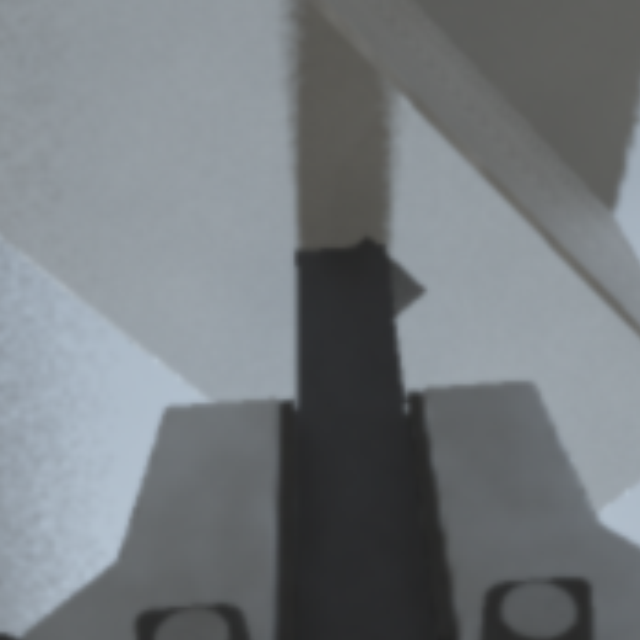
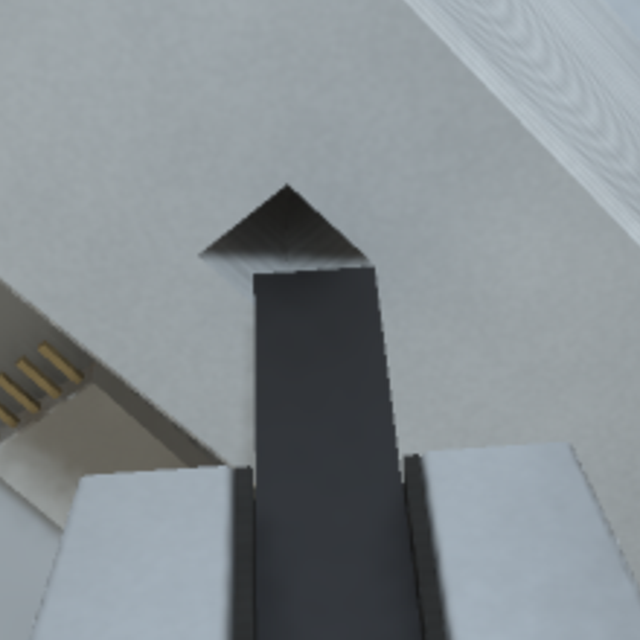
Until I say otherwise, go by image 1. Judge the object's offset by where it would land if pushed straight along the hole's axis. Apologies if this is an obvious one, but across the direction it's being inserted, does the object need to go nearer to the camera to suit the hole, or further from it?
further
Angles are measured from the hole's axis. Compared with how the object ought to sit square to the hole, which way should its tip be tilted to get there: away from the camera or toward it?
Away from the camera
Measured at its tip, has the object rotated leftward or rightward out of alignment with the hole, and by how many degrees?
Rightward, 3°
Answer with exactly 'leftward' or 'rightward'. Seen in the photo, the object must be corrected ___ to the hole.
rightward
